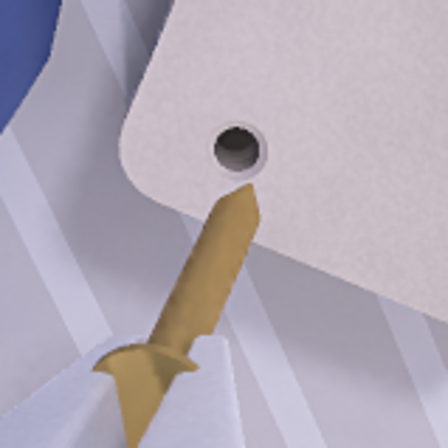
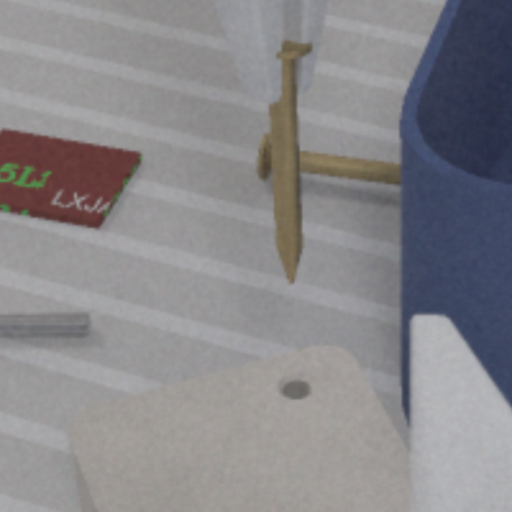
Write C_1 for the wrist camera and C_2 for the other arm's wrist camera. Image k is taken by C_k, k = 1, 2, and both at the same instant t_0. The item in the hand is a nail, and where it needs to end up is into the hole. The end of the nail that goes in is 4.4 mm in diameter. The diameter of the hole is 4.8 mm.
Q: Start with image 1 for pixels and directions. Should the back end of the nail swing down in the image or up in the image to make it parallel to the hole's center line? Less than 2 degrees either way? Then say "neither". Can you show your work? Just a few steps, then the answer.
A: Tip at [250, 186]
30 mm back along its center line: [178, 342]
If it were straight, that would be at [260, 262]
The difference has a component of 80.6 px down in the image
At about 12.29 px/mm, that's 80.6 / 12.29 = 6.6 mm
Its back end leans asin(6.6 / 30) = 13° that way, so its tip points up in the image
Answer: Up
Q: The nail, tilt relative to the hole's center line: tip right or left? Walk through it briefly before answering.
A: Tip at [250, 186]
30 mm back along its center line: [178, 342]
If it were straight, that would be at [260, 262]
The difference has a component of 88.7 px left
At about 13.05 px/mm, that's 88.7 / 13.05 = 6.8 mm
Its back end leans asin(6.8 / 30) = 13° that way, so its tip points right
Answer: Right
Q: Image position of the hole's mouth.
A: [237, 151]
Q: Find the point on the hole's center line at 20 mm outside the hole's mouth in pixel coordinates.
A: [241, 187]
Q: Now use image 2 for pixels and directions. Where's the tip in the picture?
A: [291, 284]
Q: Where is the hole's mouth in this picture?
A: [296, 386]
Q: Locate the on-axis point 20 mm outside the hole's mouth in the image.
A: [291, 297]
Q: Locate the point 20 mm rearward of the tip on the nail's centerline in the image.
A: [285, 166]
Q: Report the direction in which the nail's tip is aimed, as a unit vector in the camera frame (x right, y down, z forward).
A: [0.02, 0.90, 0.44]
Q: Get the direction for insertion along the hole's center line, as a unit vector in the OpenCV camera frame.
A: [0.00, 0.72, 0.70]
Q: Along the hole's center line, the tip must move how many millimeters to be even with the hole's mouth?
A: 23.9 mm
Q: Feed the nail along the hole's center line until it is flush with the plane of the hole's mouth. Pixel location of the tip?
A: [297, 391]
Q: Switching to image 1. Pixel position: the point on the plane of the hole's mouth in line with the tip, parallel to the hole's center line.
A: [244, 142]
